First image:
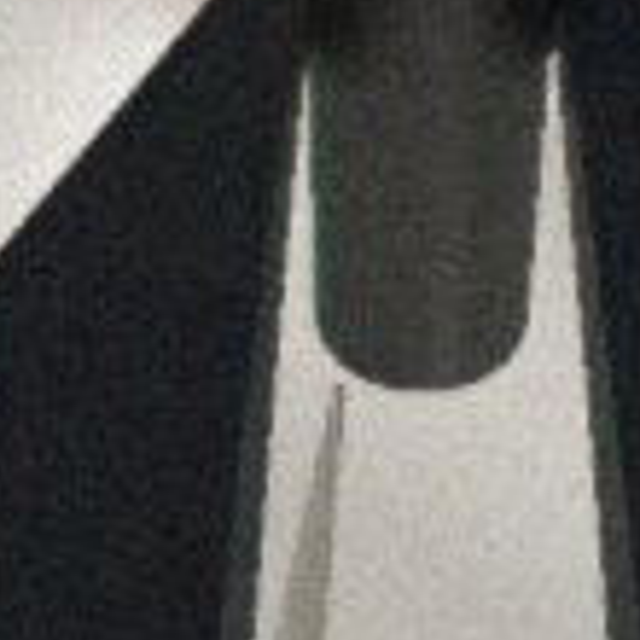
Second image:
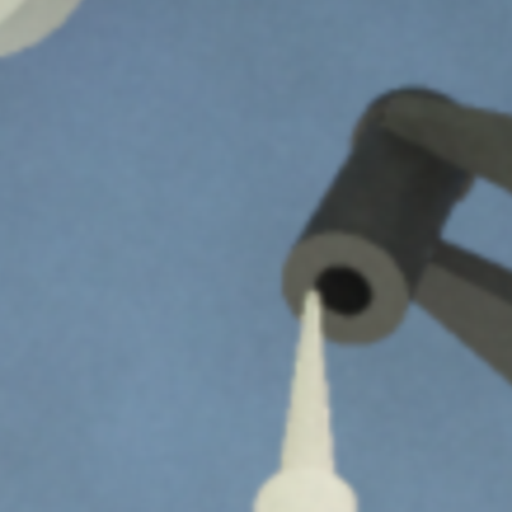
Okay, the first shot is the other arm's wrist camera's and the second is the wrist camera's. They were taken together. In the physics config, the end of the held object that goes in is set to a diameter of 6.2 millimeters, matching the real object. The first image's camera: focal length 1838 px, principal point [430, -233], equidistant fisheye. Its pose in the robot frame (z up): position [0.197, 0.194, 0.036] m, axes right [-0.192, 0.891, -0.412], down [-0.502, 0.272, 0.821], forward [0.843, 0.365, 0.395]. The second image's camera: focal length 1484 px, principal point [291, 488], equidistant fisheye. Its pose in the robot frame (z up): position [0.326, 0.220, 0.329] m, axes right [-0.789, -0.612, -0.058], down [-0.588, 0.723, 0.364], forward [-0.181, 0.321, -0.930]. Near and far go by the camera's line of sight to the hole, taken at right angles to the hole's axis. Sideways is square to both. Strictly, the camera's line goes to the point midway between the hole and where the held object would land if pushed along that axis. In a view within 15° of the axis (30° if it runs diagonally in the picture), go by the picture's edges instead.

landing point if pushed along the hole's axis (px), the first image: [337, 281]
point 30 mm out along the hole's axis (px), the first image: [414, 520]
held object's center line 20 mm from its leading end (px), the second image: [309, 388]
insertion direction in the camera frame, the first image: [0.02, -0.86, -0.51]
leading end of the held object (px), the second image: [312, 295]

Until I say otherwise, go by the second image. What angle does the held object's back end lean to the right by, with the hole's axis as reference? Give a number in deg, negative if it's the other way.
14

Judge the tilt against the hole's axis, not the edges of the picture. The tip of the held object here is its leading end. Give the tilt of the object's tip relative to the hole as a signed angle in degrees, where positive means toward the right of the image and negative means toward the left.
-14°
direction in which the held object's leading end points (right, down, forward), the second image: [0.03, -0.63, 0.77]
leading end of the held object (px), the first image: [339, 386]
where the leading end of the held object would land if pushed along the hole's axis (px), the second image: [342, 241]
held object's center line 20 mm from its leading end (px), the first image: [313, 549]
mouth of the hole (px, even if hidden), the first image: [421, 312]

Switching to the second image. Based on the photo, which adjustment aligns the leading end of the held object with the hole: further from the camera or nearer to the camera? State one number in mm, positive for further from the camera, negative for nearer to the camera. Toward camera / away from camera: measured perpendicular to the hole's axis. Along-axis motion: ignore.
7.1

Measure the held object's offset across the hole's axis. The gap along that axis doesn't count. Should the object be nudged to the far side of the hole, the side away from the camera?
Yes
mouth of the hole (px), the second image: [343, 290]
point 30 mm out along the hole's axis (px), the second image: [276, 420]

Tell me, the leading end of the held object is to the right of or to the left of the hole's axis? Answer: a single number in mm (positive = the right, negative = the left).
-3.3

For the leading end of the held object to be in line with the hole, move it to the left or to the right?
right

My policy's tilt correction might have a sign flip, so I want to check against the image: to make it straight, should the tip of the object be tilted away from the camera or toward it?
The tip should be tilted toward the camera.

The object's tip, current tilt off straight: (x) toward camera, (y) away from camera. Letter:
y
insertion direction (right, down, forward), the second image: [0.30, -0.62, 0.73]

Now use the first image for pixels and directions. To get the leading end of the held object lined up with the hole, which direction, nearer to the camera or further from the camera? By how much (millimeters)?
3.5 mm nearer

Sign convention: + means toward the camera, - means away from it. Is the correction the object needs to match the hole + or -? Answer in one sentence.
The correction is +.
